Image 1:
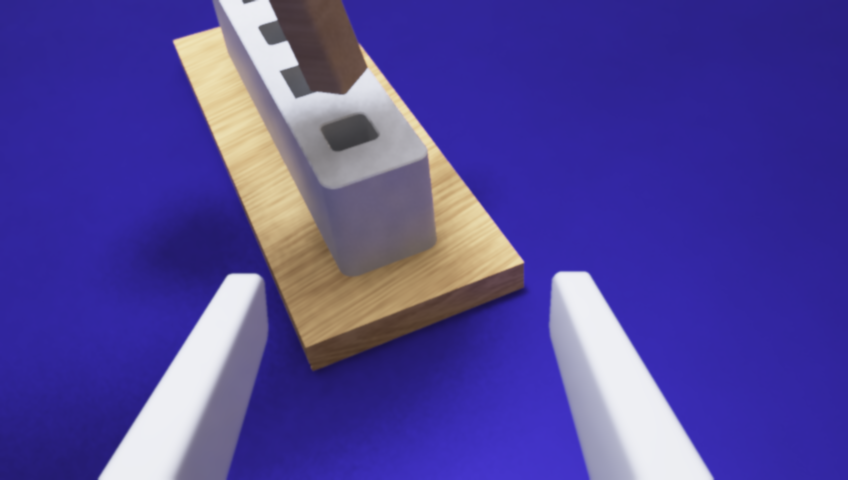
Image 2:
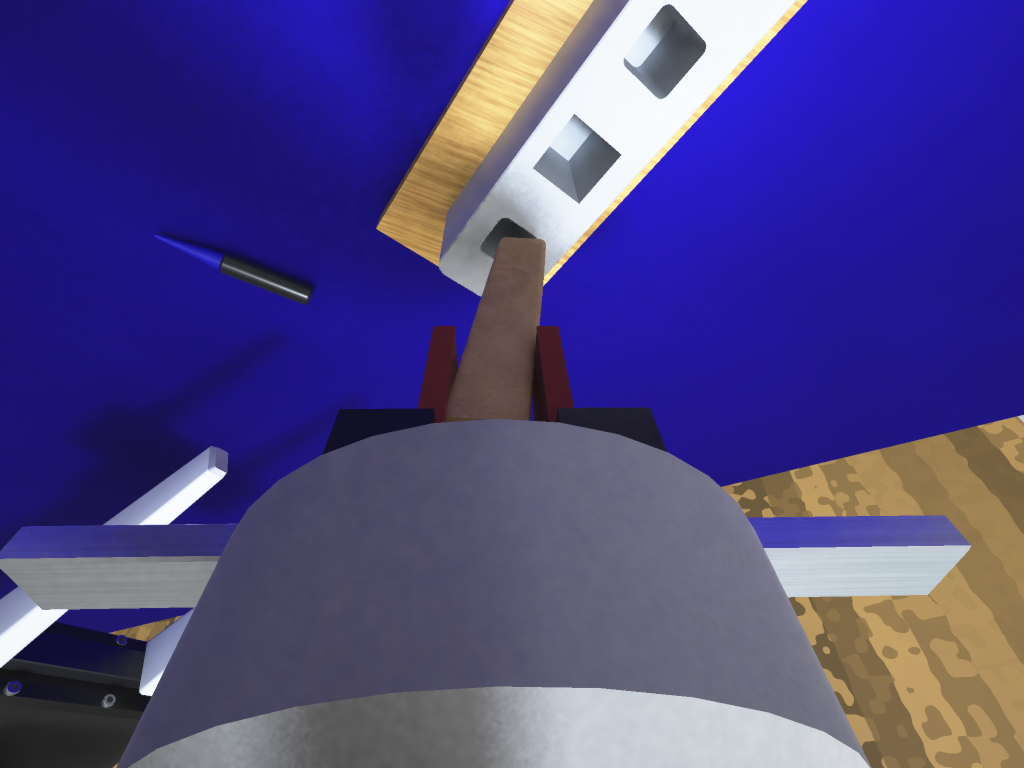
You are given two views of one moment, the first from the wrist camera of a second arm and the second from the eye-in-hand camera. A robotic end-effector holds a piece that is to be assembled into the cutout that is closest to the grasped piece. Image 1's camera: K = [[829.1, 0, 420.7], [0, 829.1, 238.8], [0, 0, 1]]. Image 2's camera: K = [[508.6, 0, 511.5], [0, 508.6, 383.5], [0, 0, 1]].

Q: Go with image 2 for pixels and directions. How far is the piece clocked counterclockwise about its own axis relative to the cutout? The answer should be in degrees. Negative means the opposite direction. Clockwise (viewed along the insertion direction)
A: +36

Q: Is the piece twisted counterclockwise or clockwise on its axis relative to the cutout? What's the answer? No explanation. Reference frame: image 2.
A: Counterclockwise

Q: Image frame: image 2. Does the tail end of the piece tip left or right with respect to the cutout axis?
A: Left

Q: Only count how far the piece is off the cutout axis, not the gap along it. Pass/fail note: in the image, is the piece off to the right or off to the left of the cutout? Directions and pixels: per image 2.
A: Off to the right

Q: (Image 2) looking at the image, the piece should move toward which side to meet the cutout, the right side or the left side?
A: the left side

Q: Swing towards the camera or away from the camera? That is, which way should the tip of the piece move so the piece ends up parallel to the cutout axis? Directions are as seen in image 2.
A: Towards

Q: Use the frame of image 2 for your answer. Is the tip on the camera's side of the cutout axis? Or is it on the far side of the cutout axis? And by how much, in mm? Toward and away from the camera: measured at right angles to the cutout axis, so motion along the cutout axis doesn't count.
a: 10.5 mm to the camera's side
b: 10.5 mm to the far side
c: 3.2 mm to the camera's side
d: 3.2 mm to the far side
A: c

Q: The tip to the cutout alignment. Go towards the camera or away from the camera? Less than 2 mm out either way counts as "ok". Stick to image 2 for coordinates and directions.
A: Away
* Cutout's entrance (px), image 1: (349, 131)
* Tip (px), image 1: (339, 80)
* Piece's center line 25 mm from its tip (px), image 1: (309, 10)
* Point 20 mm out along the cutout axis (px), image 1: (339, 78)
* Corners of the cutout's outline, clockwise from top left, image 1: (318, 125), (363, 111), (380, 136), (334, 152)
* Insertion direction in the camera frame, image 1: [0.09, 0.71, 0.70]
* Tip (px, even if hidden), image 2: (522, 259)
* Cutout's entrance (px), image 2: (508, 245)
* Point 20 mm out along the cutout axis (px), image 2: (509, 276)
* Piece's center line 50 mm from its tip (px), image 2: (507, 333)
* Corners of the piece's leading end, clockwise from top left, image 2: (502, 238), (543, 241), (541, 279), (501, 277)
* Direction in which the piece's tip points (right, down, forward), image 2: [0.09, -0.56, 0.82]
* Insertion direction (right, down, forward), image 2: [-0.02, -0.70, 0.72]
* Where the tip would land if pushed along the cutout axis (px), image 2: (520, 236)
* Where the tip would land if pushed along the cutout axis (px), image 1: (347, 121)
